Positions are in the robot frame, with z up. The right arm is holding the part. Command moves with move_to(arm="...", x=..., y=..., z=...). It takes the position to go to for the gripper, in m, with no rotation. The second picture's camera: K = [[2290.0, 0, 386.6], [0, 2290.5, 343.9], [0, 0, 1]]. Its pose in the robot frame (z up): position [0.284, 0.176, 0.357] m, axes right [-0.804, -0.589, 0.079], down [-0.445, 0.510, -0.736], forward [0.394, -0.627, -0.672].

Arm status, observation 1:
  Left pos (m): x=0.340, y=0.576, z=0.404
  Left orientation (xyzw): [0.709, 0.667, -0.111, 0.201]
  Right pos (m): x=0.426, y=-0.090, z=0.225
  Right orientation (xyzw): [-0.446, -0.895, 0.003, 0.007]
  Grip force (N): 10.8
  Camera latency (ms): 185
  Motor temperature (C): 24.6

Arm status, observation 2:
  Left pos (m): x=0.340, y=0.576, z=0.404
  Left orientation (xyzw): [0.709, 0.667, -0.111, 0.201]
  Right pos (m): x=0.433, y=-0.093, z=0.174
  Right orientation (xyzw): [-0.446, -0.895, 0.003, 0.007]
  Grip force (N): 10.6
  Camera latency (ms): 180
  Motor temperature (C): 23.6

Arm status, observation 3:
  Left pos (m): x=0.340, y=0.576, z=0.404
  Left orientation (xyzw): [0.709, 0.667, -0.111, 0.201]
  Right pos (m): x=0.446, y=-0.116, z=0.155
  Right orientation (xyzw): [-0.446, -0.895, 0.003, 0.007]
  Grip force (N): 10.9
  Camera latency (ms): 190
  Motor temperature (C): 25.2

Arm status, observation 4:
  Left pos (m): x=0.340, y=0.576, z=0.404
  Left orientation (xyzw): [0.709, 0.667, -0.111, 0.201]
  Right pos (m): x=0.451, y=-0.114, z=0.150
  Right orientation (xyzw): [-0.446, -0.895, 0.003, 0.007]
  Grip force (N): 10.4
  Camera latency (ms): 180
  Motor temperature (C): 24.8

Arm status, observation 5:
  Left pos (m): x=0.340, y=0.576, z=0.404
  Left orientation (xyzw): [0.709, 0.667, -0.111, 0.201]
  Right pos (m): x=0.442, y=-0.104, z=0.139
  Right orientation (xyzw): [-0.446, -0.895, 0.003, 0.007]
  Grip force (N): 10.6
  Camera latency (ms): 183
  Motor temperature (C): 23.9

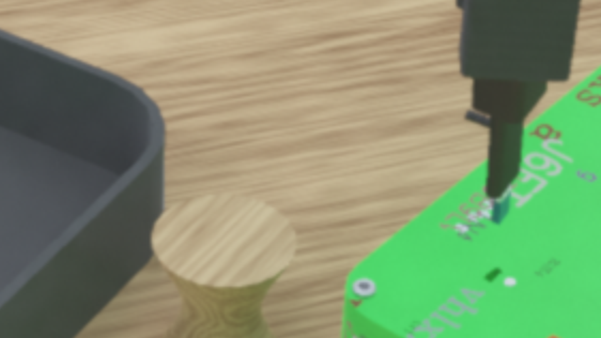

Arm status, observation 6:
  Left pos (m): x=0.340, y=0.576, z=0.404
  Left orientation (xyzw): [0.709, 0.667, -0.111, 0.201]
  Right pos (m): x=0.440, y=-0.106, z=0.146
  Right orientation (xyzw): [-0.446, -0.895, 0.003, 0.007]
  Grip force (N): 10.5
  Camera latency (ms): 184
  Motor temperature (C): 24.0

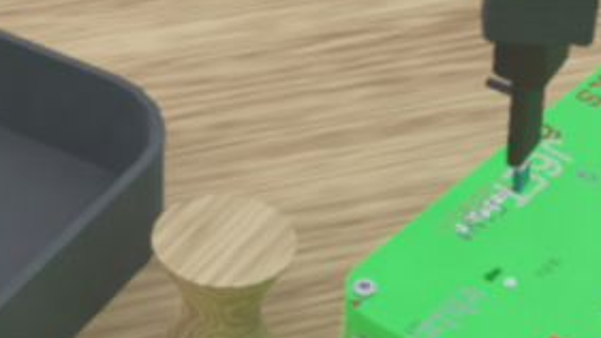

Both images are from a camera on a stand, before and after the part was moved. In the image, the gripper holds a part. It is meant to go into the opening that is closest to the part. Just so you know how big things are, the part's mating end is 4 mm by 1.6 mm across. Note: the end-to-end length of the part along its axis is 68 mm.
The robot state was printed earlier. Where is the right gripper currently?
x=0.440, y=-0.106, z=0.146

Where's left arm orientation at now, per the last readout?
[0.709, 0.667, -0.111, 0.201]
